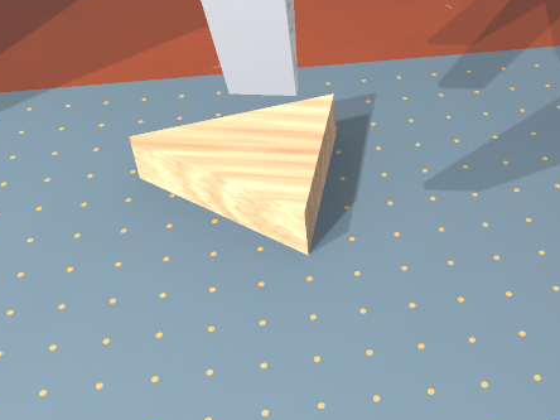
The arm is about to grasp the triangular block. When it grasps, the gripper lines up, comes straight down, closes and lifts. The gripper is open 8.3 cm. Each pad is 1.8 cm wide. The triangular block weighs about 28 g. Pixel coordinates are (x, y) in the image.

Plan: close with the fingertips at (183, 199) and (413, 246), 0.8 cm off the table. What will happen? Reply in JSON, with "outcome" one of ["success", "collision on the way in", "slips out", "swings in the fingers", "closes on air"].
{"outcome": "collision on the way in"}
